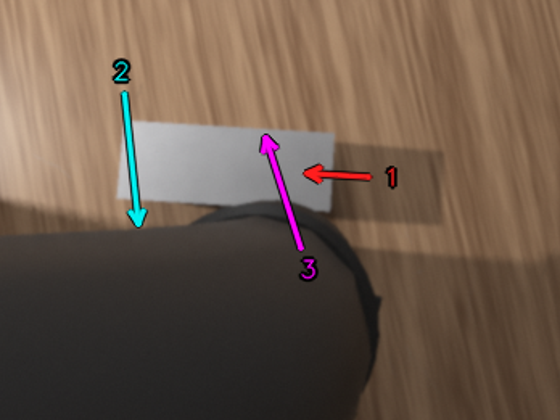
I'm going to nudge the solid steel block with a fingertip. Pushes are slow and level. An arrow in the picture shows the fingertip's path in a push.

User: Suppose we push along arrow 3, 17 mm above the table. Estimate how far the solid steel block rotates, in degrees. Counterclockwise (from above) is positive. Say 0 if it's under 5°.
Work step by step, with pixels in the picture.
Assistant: The push goes from (301, 248) to (265, 137).
In the picture, it goes mostly up.
The center of mass is at (233, 167).
The push's line passes right of the center of mass.
Pushing up, right of the center of mass, turns it counterclockwise.
Answer: 45
